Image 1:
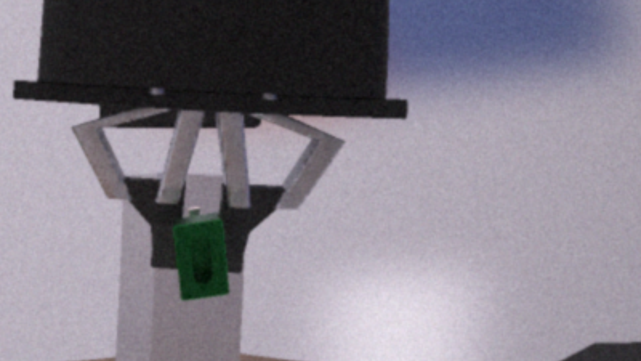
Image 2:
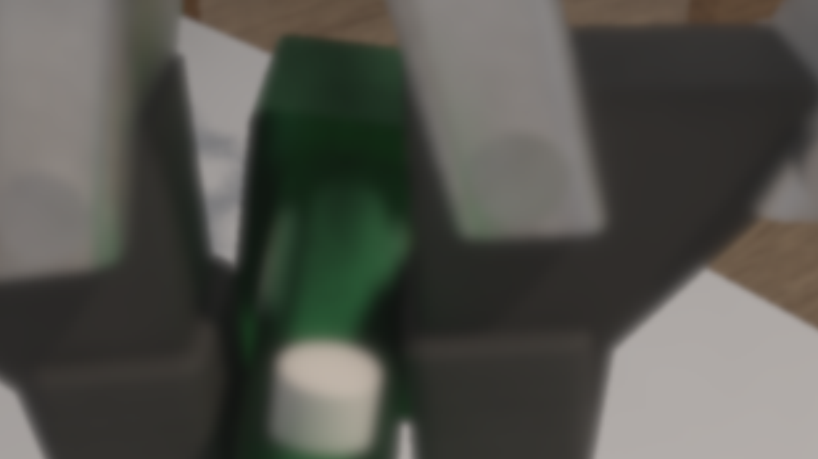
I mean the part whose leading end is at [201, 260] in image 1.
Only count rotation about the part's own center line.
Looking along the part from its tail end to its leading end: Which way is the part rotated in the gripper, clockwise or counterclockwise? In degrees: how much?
Clockwise, 12°
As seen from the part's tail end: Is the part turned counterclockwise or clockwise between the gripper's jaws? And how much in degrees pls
Clockwise, 12°
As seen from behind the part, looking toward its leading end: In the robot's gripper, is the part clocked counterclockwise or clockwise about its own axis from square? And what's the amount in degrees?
Clockwise, 12°
